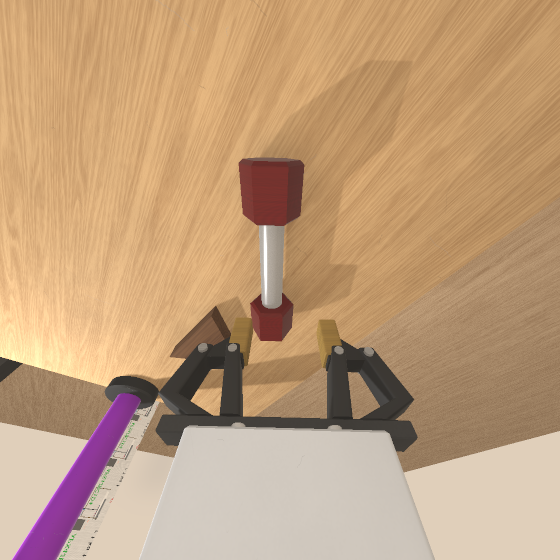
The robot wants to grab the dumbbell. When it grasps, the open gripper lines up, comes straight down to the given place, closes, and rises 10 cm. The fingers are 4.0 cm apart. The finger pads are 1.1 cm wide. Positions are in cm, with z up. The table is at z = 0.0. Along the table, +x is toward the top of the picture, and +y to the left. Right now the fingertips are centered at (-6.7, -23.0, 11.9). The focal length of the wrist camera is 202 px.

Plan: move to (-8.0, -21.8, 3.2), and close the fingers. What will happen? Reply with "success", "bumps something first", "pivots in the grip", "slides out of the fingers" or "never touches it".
slides out of the fingers

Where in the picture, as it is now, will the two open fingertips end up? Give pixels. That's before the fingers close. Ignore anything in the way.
(252, 269) and (292, 270)

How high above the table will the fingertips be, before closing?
3.2 cm

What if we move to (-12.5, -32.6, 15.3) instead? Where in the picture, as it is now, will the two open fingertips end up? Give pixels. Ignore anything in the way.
(402, 428) and (465, 430)

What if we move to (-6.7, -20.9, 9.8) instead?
(226, 302) and (282, 303)
